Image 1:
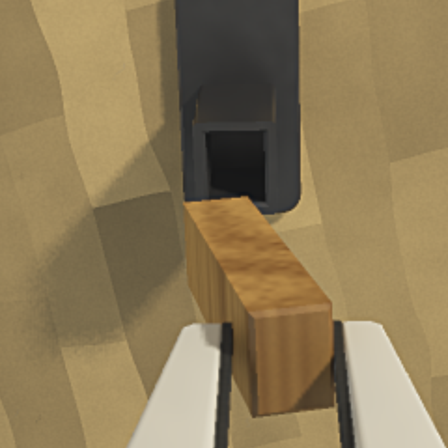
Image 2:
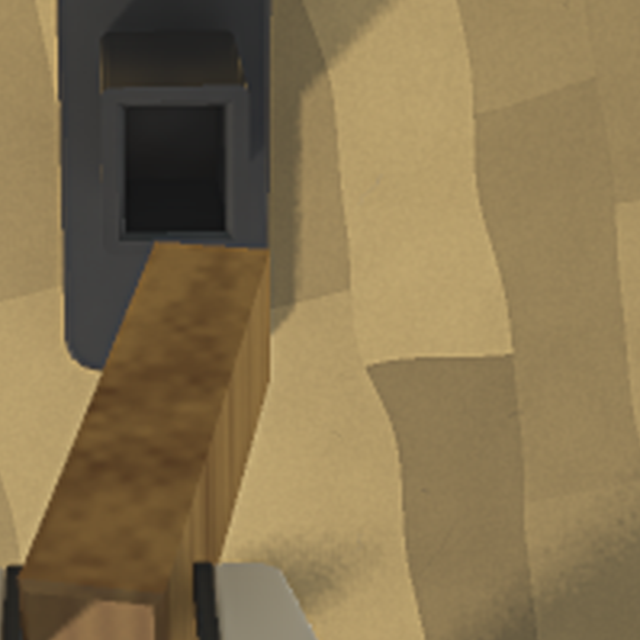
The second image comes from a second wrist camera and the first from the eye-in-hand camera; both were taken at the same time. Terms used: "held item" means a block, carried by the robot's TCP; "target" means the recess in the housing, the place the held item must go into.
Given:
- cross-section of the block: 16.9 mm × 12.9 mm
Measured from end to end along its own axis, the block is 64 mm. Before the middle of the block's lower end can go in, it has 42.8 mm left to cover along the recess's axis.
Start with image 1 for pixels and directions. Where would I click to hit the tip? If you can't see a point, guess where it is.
[216, 239]
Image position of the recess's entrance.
[235, 169]
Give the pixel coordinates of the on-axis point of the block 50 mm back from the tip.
[272, 328]
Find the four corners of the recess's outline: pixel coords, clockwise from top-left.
[205, 134], [264, 133], [265, 203], [207, 204]
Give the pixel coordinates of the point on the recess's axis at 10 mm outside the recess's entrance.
[234, 185]
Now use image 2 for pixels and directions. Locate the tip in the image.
[214, 308]
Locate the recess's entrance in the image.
[175, 171]
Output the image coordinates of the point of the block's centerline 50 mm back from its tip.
[125, 571]
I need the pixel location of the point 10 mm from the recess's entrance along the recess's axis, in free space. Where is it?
[178, 196]
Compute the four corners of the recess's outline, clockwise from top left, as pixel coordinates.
[123, 108], [227, 106], [227, 233], [124, 235]
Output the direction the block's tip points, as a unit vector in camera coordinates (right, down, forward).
[0.24, -0.45, 0.86]
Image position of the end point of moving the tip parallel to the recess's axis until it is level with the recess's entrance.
[195, 186]
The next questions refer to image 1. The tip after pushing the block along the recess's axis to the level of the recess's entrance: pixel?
[223, 161]
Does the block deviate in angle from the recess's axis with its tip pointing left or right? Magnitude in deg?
left, 12 degrees
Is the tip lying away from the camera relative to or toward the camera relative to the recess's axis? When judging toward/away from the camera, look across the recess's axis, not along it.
toward
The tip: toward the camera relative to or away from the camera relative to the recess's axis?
toward
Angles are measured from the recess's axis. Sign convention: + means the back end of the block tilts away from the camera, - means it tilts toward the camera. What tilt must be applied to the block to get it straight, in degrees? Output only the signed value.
+9
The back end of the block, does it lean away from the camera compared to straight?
No
